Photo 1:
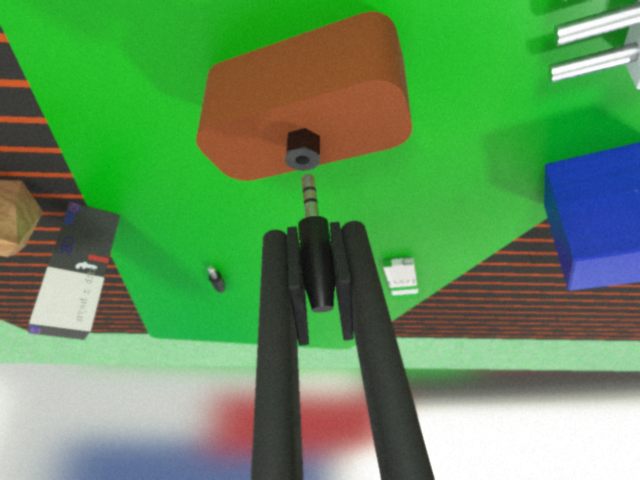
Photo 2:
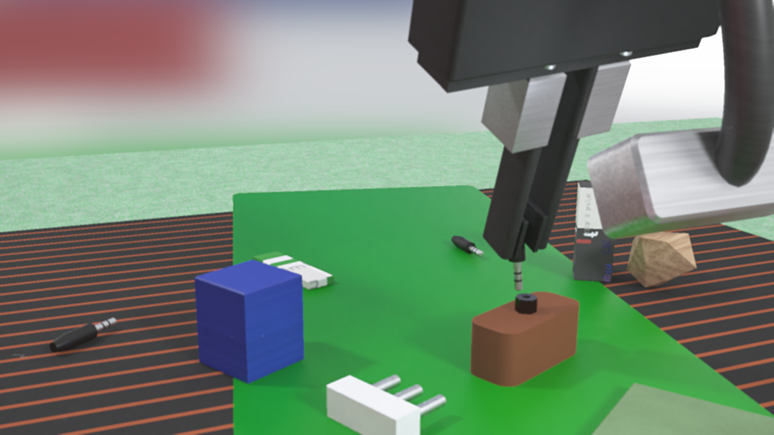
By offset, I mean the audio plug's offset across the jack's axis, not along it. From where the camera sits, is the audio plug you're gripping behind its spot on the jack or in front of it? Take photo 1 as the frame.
Behind

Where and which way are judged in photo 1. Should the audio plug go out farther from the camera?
No

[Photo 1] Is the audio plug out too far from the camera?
Yes

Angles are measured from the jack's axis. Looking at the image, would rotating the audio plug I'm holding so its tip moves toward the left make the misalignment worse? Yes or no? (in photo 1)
Yes

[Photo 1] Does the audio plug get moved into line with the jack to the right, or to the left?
left

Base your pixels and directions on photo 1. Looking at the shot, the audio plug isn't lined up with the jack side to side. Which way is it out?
Right
